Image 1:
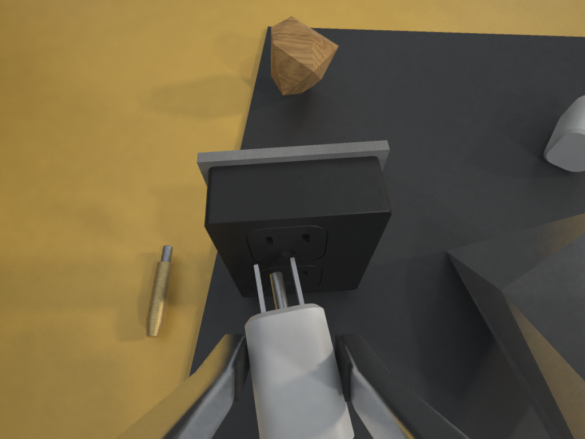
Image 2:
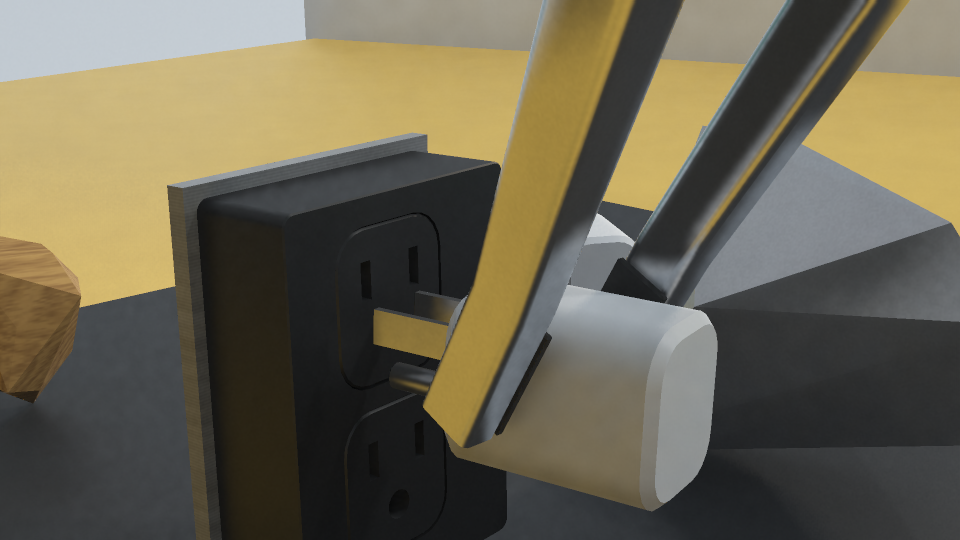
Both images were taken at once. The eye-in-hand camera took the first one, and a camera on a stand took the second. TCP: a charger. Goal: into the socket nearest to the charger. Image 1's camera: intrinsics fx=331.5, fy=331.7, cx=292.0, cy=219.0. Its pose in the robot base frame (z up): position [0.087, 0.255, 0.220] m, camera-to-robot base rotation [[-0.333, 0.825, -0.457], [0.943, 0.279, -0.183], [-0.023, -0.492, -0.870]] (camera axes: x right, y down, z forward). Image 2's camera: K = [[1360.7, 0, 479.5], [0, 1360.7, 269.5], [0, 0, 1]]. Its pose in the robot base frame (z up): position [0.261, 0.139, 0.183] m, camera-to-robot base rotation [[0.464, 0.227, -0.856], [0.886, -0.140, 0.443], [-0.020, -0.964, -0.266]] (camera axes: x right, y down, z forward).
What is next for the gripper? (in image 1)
Tilt the charger's rear end 8° left and 2° towards the camera, pivoting on its tip. Move the charger 5 mm right and 6 mm towards the camera. Then guide it straight in.

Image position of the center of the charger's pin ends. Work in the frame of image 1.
(274, 268)

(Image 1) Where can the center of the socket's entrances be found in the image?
(288, 246)

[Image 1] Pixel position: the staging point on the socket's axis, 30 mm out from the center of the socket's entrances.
(293, 333)

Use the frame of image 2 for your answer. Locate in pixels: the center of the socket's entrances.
(391, 300)

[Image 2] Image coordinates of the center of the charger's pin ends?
(394, 343)

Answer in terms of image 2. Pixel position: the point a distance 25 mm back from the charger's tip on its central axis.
(516, 372)

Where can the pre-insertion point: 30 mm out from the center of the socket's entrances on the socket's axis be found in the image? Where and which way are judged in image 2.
(521, 330)

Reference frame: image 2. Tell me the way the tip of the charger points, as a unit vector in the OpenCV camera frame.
[-0.85, -0.17, 0.49]

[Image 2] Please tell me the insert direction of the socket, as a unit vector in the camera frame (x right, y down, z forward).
[-0.78, -0.15, 0.61]

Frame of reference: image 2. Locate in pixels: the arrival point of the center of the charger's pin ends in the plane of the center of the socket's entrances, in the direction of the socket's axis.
(372, 338)

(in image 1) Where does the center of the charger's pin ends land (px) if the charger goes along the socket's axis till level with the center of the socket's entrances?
(274, 254)
